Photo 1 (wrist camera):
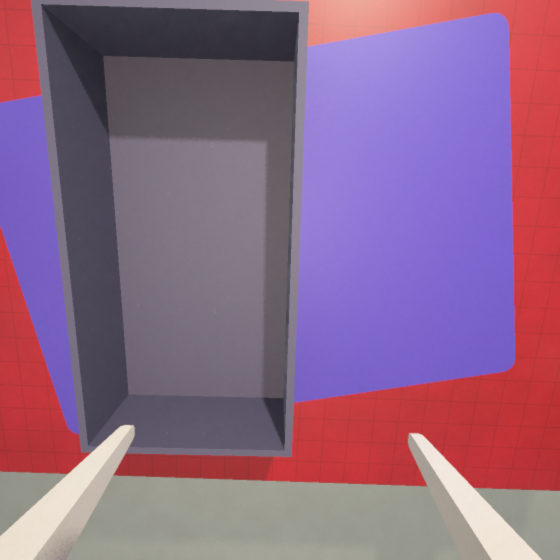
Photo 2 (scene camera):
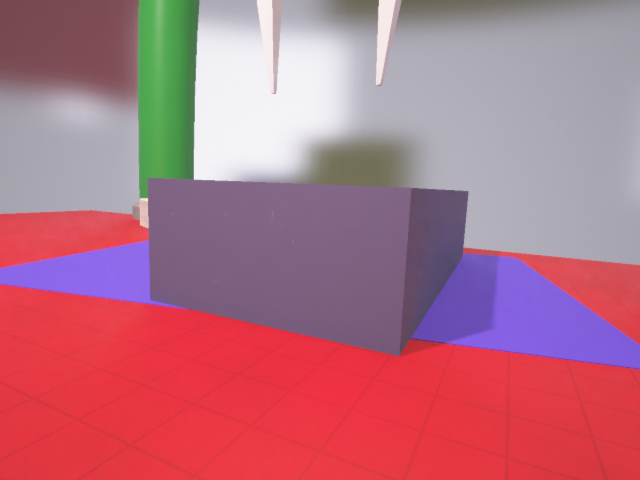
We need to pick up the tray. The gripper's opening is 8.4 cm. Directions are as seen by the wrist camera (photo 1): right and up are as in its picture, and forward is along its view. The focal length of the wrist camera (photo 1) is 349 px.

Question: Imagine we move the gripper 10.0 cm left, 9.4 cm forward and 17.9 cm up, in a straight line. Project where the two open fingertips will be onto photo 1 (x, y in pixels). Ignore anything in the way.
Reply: (29, 48) and (175, 54)

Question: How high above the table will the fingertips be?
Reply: -0.5 cm

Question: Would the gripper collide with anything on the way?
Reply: Yes.

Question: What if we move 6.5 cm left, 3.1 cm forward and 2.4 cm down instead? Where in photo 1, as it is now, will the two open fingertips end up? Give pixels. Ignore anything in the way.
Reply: (1, 458) and (215, 464)

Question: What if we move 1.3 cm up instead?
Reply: (134, 386) and (408, 394)
